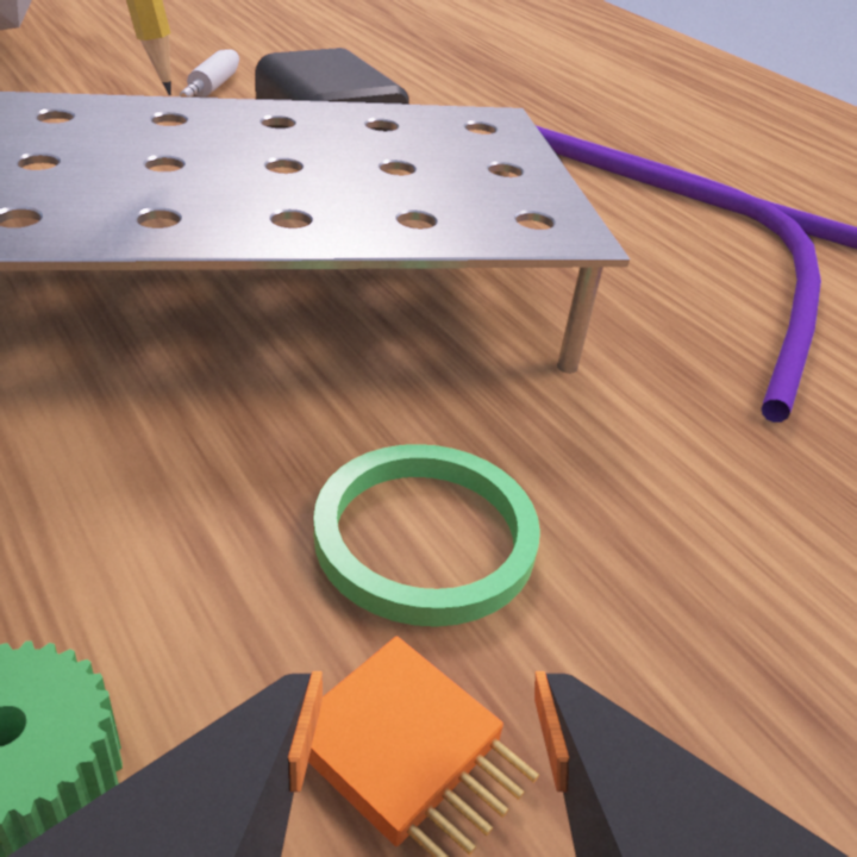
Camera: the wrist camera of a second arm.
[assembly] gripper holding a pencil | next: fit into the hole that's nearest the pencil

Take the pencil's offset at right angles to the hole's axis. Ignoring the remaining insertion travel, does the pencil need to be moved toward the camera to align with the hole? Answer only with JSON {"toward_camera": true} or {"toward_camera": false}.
{"toward_camera": true}

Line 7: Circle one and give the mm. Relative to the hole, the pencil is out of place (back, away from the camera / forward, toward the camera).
Back, away from the camera, 1.5 mm

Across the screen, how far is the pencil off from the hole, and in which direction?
2.5 mm to the right

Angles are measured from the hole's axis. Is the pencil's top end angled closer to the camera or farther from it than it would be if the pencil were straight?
It's angled farther from the camera.

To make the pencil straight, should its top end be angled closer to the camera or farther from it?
It should be angled closer to the camera.

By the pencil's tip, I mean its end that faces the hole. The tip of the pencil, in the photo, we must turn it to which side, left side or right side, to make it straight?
left

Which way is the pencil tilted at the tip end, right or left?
Right

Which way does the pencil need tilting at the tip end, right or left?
Left
